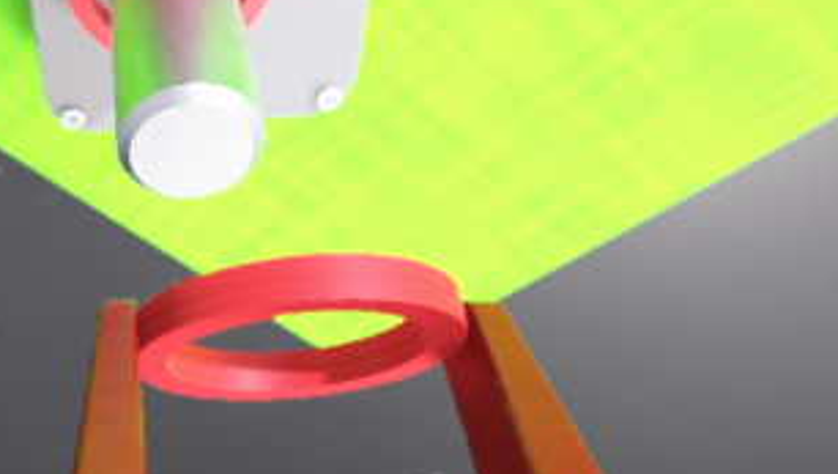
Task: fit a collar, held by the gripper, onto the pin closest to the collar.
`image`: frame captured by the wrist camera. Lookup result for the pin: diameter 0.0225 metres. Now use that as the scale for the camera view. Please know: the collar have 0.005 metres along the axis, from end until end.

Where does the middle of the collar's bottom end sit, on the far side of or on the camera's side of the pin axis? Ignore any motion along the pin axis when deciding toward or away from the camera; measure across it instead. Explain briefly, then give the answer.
Leading end at (290, 314), pin at (191, 152)
Gap along the axis ≈ 35.3 mm
Pushed straight on, it lands at (255, 128)
Its miss has a component of 12.7 px towards the camera
Scale that way ≈ 5.11 px/mm
Offset = 12.7 / 5.11 = 2.5 mm
Answer: camera's side

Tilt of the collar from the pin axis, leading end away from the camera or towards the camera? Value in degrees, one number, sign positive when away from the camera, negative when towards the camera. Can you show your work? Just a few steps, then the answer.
If it were straight, the collar would be seen about 52° from end-on
It's seen about 71° from end-on
Its rear end leans 71 - 52 = 19° away from the camera, so its leading end points towards the camera
Answer: -19

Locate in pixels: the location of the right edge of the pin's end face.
(252, 141)

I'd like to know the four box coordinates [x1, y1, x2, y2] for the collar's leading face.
[133, 250, 457, 361]

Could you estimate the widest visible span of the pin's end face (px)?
124

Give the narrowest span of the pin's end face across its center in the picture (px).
92

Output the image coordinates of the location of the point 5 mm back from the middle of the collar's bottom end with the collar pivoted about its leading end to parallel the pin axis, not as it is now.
(297, 346)
